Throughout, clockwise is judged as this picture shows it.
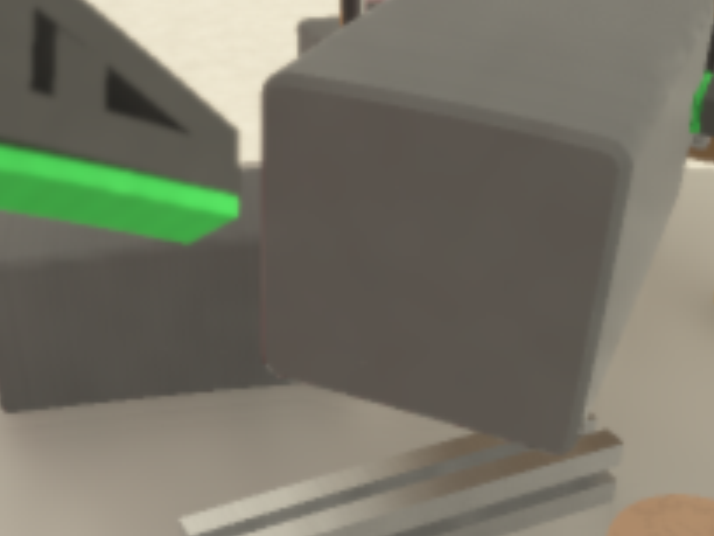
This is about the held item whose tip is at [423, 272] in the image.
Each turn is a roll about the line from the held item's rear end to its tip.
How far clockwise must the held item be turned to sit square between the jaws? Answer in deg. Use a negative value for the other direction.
-5.6
